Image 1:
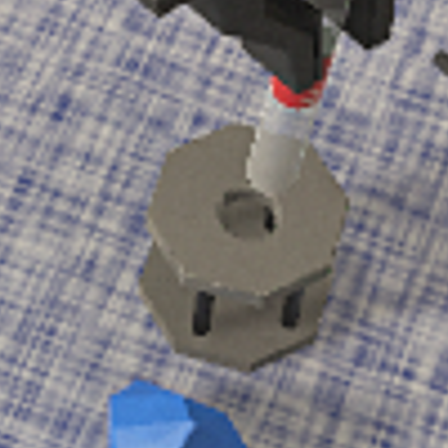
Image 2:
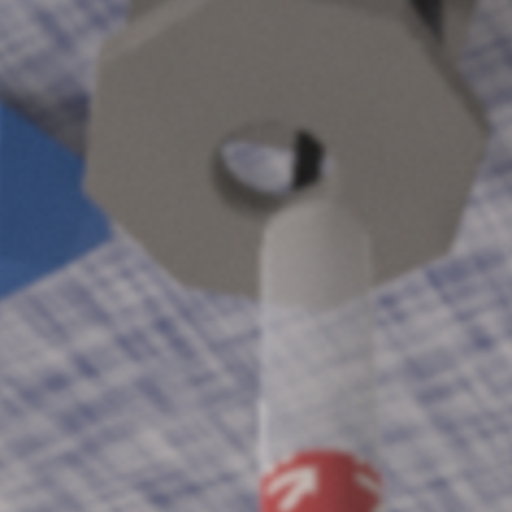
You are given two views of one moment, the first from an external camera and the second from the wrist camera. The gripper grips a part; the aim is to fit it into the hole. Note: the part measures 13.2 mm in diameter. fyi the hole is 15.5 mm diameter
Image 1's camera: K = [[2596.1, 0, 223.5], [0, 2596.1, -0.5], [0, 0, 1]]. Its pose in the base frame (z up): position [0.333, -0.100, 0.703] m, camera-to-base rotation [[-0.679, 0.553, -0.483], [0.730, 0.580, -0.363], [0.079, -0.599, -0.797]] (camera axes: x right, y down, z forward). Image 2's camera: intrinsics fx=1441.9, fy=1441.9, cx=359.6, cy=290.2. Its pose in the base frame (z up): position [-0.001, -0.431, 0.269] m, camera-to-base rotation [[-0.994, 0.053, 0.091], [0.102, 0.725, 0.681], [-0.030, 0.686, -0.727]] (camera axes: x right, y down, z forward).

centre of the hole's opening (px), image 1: (249, 212)
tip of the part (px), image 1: (271, 176)
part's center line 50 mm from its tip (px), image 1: (303, 63)
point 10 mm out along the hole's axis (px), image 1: (253, 192)
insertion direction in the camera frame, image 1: [-0.08, 0.60, 0.80]
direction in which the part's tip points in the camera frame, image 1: [-0.15, 0.61, 0.78]
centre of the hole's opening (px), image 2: (275, 174)
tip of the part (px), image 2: (316, 235)
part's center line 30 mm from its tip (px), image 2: (320, 417)
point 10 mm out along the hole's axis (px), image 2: (269, 224)
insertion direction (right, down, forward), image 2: [0.03, -0.69, 0.73]
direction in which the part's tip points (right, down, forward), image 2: [-0.04, -0.71, 0.71]
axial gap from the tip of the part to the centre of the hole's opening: 12 mm
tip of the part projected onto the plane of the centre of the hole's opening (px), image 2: (320, 176)
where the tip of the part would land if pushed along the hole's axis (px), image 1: (266, 200)
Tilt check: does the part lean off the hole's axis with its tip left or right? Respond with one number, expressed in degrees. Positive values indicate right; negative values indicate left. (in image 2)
-4
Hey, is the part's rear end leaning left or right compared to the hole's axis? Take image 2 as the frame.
right
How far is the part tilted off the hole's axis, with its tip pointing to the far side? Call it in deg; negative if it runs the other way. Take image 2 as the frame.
-1
